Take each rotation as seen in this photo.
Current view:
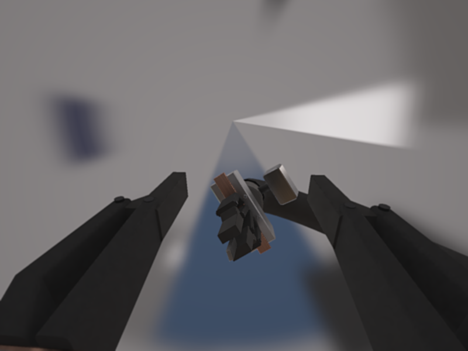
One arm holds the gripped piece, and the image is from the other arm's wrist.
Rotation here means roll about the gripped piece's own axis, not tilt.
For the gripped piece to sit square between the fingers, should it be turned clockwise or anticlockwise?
Anticlockwise
